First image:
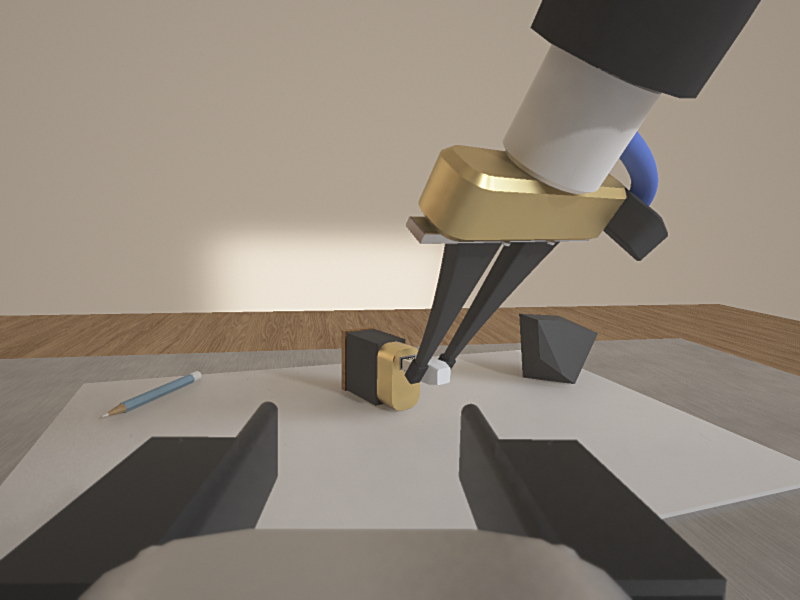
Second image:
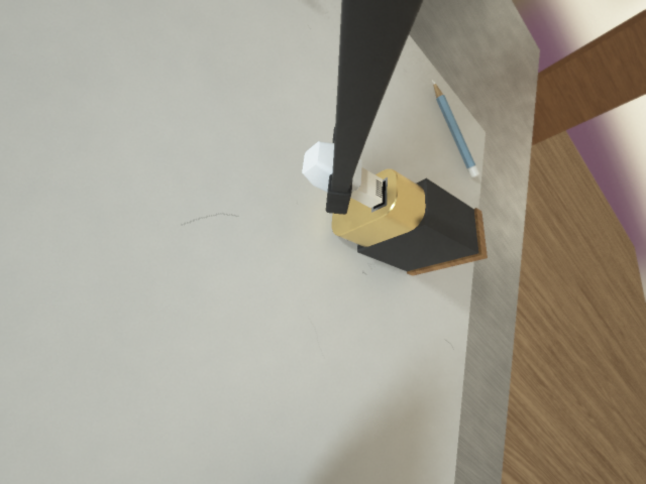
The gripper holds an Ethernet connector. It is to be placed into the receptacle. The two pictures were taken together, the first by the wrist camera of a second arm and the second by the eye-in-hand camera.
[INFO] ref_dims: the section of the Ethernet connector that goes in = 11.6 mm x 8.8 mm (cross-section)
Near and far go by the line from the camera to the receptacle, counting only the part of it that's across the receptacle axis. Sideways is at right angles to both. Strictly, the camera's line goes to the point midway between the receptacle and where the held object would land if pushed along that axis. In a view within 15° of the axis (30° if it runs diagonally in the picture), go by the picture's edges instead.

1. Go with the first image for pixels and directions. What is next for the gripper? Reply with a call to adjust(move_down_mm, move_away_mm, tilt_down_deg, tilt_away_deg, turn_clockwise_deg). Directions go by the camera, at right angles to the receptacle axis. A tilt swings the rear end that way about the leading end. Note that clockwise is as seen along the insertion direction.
adjust(-0.1, 0.0, 0, 0, 0)
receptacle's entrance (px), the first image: (407, 362)
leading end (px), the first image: (409, 362)
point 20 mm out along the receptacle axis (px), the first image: (426, 369)
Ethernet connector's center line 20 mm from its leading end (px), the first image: (428, 370)
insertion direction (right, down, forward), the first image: [-0.59, -0.14, 0.79]
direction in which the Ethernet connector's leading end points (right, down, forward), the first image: [-0.59, -0.14, 0.79]
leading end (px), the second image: (377, 193)
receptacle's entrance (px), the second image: (379, 194)
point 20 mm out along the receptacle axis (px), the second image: (344, 175)
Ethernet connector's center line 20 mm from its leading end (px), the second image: (341, 174)
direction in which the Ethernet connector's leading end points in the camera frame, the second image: [0.79, 0.31, 0.53]
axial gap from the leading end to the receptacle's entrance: 1.5 mm
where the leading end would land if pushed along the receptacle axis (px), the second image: (379, 194)
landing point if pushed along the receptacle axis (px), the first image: (407, 362)

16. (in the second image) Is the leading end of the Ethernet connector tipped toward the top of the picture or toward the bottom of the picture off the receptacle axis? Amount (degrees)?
0°
